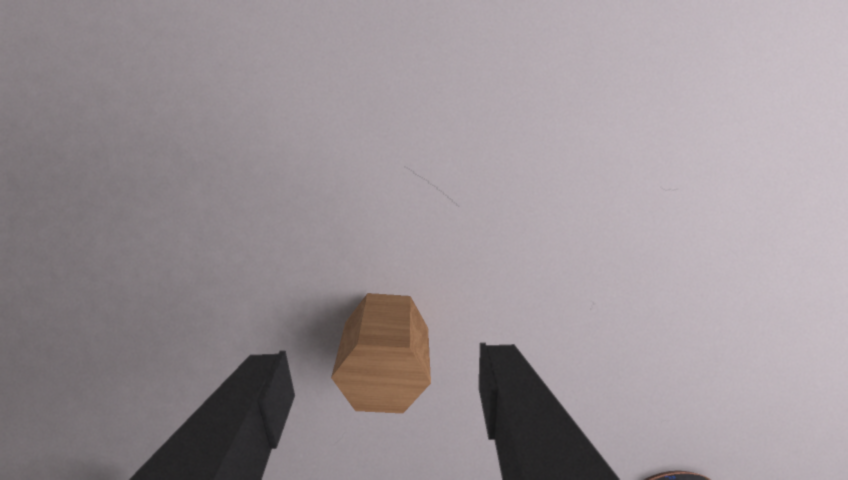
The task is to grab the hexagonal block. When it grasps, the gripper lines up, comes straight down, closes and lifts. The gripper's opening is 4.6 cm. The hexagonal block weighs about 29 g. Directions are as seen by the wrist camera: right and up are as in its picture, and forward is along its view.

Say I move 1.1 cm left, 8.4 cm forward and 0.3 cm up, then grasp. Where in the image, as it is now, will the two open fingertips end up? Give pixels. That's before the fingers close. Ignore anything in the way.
(326, 305) and (428, 301)

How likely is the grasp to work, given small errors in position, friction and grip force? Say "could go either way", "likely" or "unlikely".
unlikely
